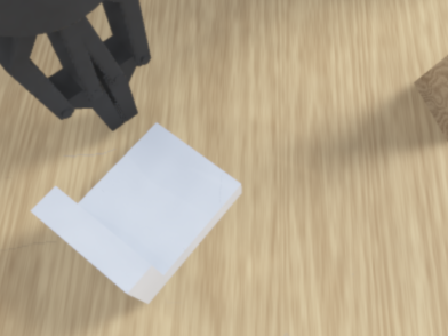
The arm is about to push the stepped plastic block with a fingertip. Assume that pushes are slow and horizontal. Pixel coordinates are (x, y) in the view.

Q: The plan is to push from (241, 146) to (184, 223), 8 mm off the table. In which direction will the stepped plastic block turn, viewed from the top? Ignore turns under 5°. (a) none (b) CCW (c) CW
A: c

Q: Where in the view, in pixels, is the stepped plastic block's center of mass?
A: (138, 218)

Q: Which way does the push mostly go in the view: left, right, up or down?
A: down
